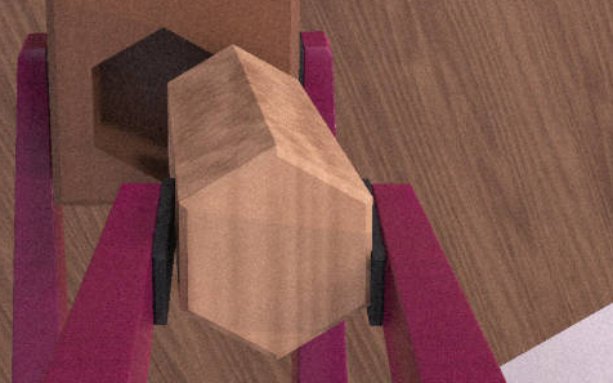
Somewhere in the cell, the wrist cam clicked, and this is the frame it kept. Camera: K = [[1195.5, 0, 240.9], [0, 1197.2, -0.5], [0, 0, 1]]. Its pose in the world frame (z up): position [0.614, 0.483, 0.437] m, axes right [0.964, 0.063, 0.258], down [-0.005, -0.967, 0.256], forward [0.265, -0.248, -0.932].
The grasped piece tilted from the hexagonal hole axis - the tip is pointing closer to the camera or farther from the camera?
farther

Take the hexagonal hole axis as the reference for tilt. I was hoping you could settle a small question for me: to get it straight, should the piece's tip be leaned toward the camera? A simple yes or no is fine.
Yes

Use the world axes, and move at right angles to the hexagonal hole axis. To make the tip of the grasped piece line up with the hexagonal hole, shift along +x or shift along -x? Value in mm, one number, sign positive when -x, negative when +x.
9.7

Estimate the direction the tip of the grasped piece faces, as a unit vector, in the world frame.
[0.19, -0.12, -0.98]

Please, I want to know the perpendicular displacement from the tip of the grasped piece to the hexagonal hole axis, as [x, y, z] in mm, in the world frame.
[-9.7, 0.1, -2.3]

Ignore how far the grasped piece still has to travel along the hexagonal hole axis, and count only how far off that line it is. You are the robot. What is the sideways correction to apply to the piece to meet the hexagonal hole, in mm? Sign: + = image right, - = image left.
-10.0 mm

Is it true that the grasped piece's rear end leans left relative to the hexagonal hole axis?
no

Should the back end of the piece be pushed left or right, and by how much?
Left, 3°

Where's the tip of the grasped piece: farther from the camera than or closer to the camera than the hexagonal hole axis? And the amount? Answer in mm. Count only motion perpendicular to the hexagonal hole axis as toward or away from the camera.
0.5 mm farther

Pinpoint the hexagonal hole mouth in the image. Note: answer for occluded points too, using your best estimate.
(164, 107)

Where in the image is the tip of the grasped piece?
(232, 117)

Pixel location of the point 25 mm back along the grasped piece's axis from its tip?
(247, 163)

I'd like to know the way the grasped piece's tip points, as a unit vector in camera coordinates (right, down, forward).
[-0.08, -0.13, 0.99]

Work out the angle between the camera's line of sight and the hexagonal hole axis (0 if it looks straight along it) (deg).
20

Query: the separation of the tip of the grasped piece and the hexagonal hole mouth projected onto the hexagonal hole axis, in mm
2.7

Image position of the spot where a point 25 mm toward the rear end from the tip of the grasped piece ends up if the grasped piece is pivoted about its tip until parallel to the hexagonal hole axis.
(237, 186)

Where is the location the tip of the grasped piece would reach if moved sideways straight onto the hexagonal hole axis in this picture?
(164, 113)

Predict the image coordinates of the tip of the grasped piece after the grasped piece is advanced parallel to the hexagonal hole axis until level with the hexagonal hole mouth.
(232, 111)
